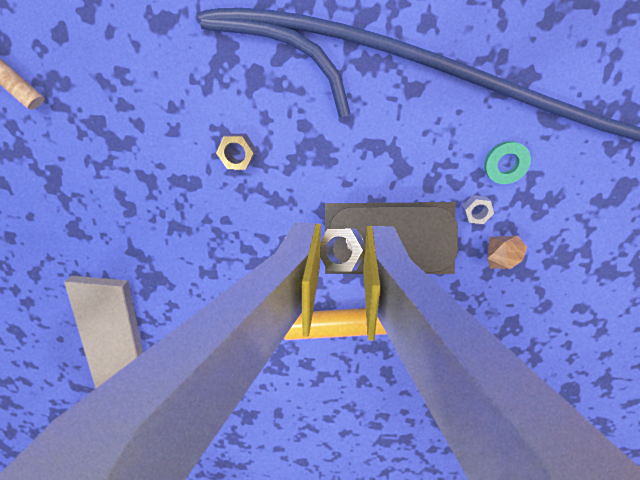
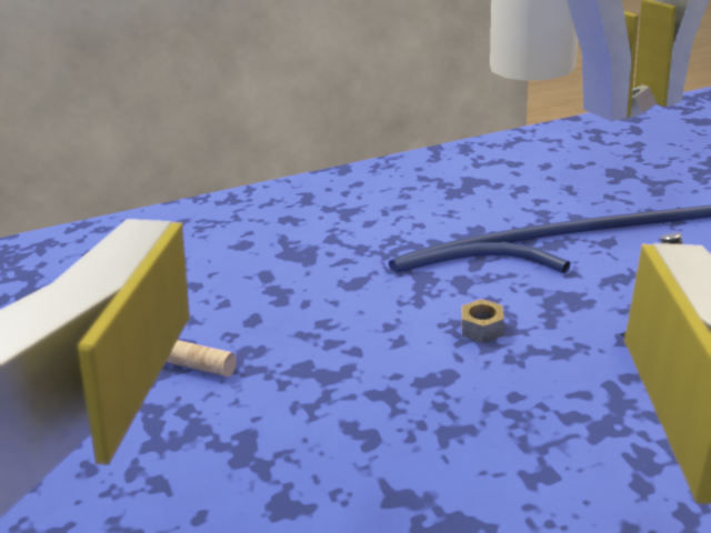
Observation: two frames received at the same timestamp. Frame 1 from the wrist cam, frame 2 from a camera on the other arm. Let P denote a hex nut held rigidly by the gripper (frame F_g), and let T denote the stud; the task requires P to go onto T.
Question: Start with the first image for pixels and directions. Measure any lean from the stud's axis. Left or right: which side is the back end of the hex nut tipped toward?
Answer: Left
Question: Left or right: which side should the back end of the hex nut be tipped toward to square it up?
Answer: Right
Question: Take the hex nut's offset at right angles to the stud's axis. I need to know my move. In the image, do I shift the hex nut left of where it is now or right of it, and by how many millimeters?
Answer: Right of it, 4.5 mm
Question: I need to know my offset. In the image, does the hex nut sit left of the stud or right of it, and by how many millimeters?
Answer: Left of it, 4.5 mm
